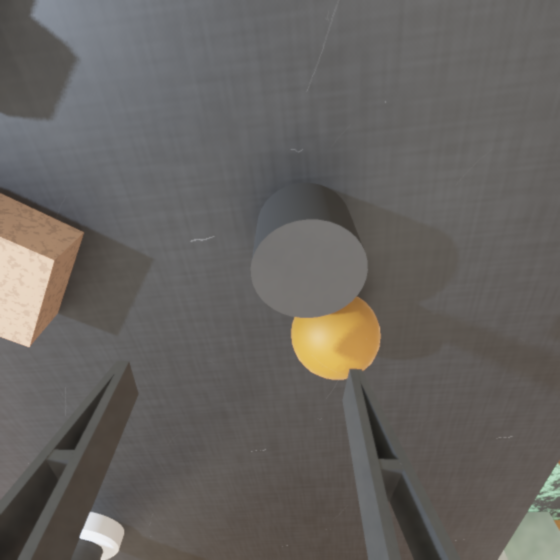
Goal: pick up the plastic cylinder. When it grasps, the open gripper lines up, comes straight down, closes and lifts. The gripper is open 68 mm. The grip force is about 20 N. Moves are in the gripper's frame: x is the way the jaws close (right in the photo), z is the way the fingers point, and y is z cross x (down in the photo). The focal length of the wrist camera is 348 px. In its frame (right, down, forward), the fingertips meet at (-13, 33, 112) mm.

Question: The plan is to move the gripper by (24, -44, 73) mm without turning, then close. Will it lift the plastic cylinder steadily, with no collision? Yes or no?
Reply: No

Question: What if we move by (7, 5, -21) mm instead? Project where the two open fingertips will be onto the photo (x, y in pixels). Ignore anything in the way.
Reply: (136, 451) and (379, 458)

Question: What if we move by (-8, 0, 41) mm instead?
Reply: (148, 300) and (311, 305)

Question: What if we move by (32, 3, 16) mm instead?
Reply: (240, 351) and (425, 357)

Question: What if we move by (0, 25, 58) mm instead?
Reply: (185, 320) and (322, 324)

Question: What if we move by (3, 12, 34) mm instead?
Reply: (175, 332) and (336, 338)

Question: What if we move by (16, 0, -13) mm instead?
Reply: (173, 415) and (406, 422)

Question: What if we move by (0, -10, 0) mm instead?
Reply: (127, 356) and (350, 364)
